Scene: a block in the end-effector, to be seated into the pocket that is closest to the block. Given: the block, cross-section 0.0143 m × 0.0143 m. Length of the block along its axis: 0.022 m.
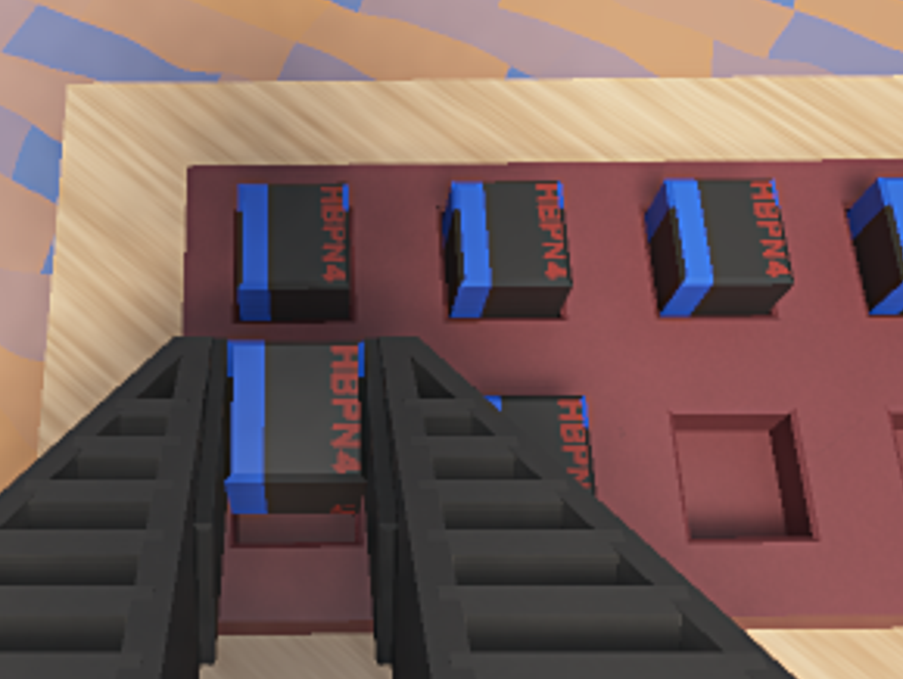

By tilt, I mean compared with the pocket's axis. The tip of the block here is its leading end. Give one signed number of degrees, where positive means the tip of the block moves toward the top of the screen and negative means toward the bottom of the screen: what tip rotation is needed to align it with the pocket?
-2

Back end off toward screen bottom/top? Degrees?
Toward screen bottom, 2°

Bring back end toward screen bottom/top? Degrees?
Toward screen top, 2°
